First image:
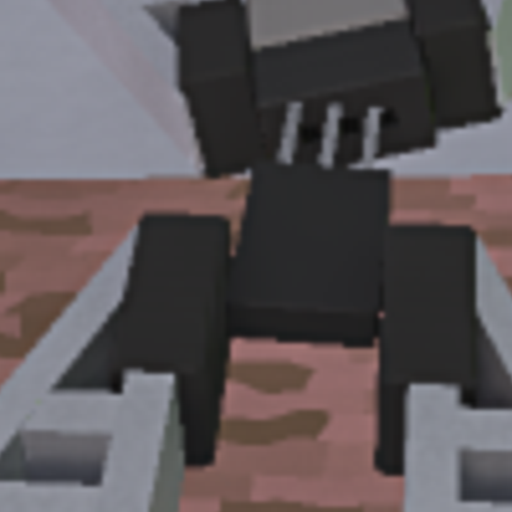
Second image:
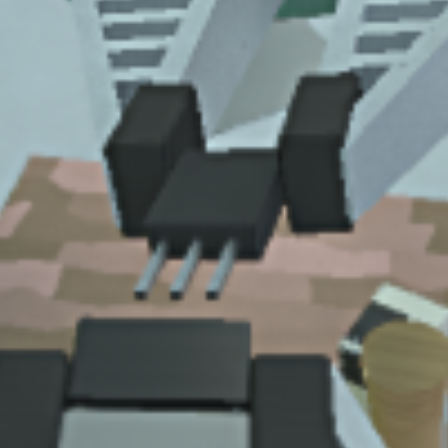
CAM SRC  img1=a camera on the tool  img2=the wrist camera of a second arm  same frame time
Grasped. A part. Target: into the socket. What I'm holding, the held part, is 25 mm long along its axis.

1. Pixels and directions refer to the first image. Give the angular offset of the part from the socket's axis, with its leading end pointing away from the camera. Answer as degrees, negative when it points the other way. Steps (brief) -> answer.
Leading end at (335, 110)
20 mm back along its center line: (308, 277)
If it were straight, that would be at (360, 245)
The difference has a component of 26.7 px away from the camera
At about 10.21 px/mm, that's 26.7 / 10.21 = 2.6 mm
Its rear end leans asin(2.6 / 20) = 7° that way, so its leading end points toward the camera
Answer: -7

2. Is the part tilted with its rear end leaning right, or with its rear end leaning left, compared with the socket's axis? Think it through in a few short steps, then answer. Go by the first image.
Leading end at (335, 110)
20 mm back along its center line: (308, 277)
If it were straight, that would be at (360, 245)
The difference has a component of 57.3 px left
At about 12.87 px/mm, that's 57.3 / 12.87 = 4.5 mm
Its rear end leans asin(4.5 / 20) = 13° that way, so its leading end points right
Answer: left

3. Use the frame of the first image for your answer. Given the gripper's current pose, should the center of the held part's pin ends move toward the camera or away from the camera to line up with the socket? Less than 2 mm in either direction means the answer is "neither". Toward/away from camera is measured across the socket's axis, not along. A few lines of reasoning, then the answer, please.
The first image: leading end at (335, 110), socket at (349, 127)
The second image: leading end at (175, 295), socket at (165, 349)
Let g be the gap along the axis, d the offset away from the first image's camera, and s the offset to the right in the first image
s ≈ -1.0 mm
In the first image it looks -1.7 mm out along the axis: 0.54 g + 0.84 d + 0.01 s = -1.7
In the second image it looks 5.0 mm out along the axis: 0.71 g - 0.7 d - 0.07 s = 5.0
Solving: g = 3.0 mm, d = -4.0 mm
Answer: away

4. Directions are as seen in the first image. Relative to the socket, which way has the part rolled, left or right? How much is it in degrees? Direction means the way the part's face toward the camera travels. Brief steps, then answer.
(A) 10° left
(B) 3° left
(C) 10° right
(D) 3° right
Across its leading end, its midline runs from (289, 107) to (380, 113)
Matched to the socket, that would run from (290, 113) to (379, 107)
So it's rolled about 10° right
Answer: C
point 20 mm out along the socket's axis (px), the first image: (375, 260)
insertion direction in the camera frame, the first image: [-0.12, -0.52, 0.85]
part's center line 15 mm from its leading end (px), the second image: (216, 213)
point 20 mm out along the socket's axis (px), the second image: (176, 212)
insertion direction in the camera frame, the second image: [-0.01, 0.64, -0.77]
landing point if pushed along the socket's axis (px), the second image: (174, 318)
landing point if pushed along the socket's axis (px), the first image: (331, 92)
